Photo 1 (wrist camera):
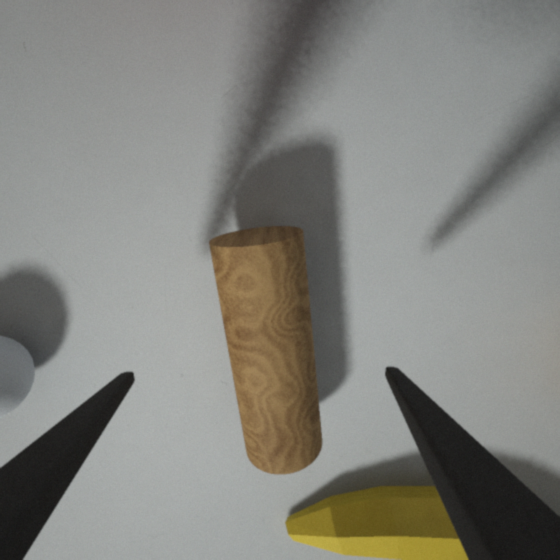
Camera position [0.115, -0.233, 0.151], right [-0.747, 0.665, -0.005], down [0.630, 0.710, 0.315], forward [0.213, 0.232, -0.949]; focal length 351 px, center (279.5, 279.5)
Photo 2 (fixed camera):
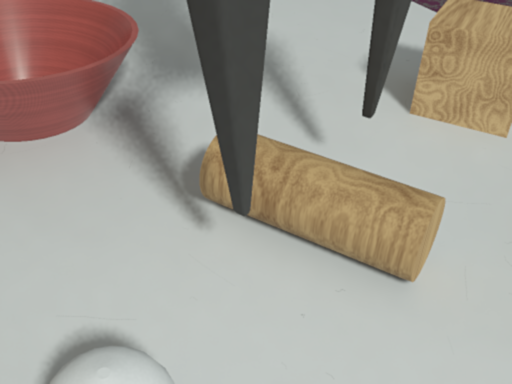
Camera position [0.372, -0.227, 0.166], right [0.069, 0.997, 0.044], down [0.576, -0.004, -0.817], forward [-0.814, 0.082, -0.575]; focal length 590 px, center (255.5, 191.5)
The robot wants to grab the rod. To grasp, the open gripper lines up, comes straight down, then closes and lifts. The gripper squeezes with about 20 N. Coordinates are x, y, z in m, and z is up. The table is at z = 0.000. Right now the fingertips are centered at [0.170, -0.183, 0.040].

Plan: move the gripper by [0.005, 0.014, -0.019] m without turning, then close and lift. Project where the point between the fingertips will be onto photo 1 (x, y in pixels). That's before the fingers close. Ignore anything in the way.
[274, 376]

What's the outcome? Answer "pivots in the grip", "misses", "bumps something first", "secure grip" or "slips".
secure grip
